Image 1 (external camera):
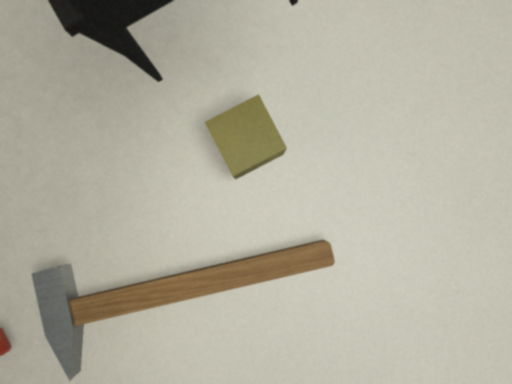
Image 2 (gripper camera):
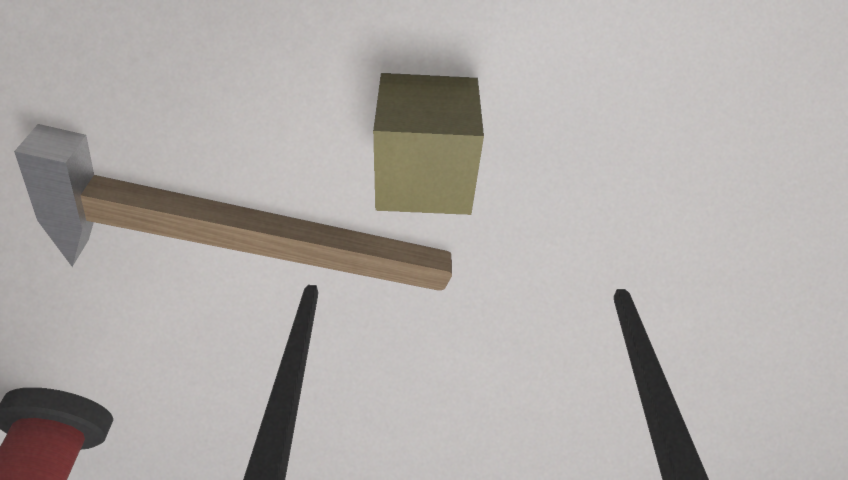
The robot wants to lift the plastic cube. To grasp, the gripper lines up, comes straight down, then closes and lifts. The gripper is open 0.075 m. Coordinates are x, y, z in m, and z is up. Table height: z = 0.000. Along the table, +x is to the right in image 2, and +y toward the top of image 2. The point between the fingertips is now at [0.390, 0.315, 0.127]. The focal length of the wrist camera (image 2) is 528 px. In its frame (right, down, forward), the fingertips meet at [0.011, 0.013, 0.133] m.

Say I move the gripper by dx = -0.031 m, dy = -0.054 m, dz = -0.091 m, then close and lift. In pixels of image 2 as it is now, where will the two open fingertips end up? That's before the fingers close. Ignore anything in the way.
[296, 198] and [465, 201]

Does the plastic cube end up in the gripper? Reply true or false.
false
